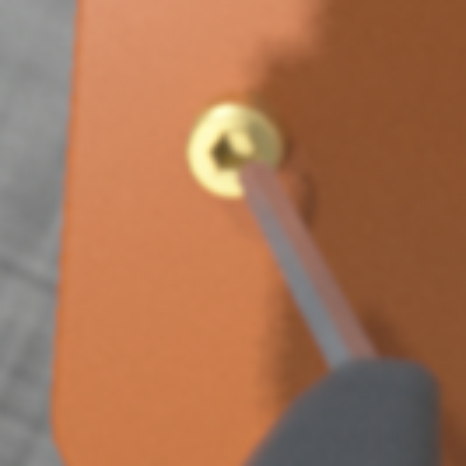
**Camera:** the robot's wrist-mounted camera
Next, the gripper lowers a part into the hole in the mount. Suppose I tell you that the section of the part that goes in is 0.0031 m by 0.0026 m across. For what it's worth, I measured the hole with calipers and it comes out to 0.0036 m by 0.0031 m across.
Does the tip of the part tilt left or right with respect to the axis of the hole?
left
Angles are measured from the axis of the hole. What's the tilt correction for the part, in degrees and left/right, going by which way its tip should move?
16.7° right
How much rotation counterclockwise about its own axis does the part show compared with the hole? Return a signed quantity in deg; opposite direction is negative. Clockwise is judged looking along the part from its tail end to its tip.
0.7
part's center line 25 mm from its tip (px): x=338, y=333
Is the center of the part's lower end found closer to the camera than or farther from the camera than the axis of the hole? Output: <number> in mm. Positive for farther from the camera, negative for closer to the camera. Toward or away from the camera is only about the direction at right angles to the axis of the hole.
-1.5
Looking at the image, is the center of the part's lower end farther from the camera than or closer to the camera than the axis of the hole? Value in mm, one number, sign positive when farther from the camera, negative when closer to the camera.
-1.5
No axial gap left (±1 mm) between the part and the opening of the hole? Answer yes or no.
no
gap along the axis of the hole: 6.6 mm
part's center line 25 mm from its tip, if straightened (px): x=216, y=339
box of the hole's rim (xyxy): [211, 134, 255, 174]
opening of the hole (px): x=233, y=154
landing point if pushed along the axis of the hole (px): x=263, y=143
